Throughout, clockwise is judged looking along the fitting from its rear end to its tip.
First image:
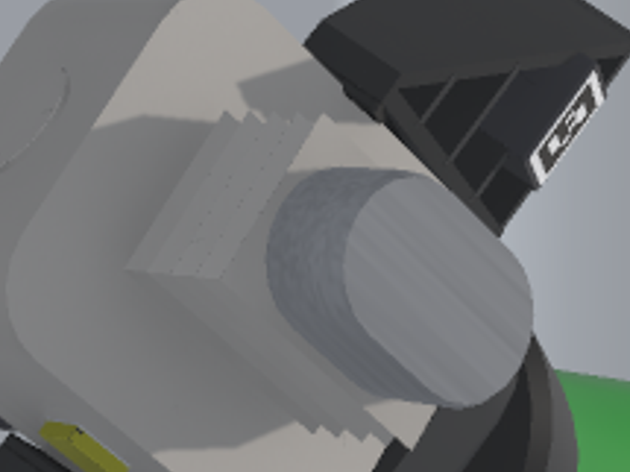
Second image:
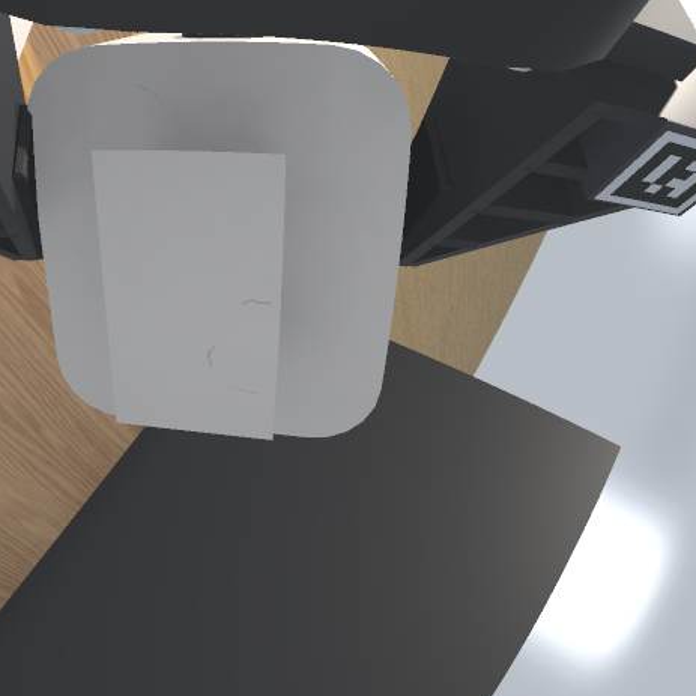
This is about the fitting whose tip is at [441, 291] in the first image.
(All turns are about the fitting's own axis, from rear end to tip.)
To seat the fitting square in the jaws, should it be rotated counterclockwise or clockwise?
clockwise

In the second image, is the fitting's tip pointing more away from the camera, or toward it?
away
